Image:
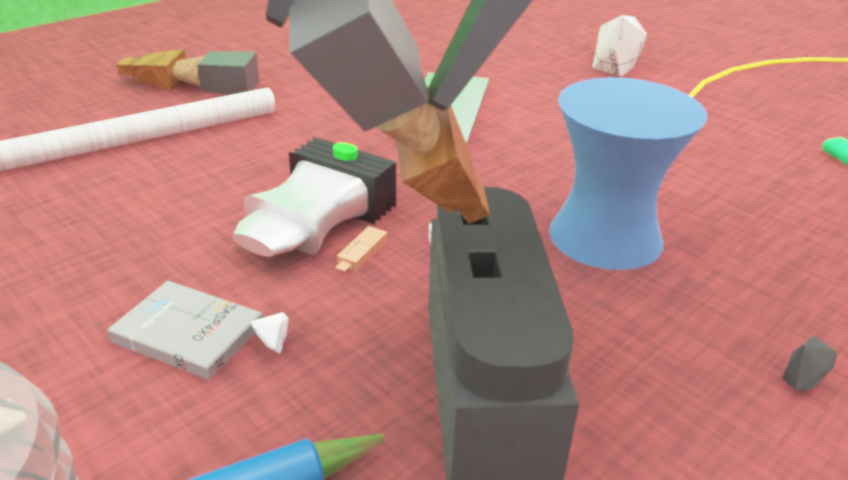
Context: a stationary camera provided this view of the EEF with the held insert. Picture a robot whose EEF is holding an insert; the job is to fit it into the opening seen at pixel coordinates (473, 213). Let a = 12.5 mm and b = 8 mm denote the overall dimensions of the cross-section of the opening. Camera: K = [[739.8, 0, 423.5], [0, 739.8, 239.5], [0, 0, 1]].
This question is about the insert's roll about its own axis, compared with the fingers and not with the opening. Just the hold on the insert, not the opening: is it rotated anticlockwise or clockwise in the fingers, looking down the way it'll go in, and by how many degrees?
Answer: Anticlockwise, 24.9°
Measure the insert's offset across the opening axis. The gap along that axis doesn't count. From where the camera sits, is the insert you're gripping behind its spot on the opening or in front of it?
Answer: In front
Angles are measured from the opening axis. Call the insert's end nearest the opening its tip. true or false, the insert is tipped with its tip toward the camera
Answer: false
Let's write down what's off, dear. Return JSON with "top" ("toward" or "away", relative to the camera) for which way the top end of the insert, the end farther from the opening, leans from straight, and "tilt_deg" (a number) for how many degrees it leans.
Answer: {"top": "toward", "tilt_deg": 23.2}
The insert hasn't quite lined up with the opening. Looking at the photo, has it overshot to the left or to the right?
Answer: It has overshot to the right.
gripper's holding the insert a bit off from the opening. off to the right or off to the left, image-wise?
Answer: to the right
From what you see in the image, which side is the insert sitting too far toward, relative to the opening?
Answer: The right
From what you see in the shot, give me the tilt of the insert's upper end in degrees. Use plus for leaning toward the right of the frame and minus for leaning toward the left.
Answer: -25.9°
